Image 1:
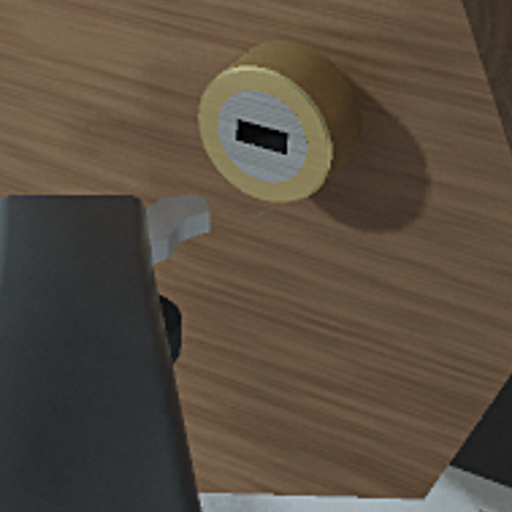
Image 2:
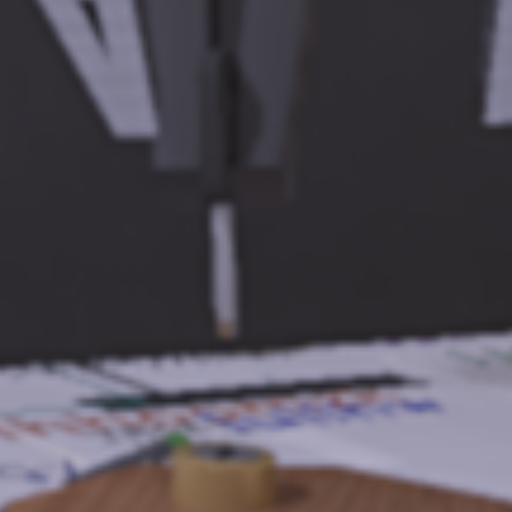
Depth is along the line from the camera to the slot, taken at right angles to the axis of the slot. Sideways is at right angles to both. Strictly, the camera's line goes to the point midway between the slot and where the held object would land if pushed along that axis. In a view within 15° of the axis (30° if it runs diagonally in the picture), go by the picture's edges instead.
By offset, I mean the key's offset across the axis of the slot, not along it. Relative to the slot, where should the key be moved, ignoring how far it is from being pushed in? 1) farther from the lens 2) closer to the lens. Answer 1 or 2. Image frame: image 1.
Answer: 1

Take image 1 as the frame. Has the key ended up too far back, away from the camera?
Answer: No

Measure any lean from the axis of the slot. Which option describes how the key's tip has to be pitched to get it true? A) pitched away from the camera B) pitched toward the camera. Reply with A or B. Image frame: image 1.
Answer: B

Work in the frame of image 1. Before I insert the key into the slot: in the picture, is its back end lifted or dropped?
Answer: Lifted

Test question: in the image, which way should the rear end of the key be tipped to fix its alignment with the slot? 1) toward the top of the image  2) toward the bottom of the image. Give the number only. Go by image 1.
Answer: 2

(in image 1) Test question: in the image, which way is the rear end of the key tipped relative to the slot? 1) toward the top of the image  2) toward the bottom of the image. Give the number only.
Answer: 1
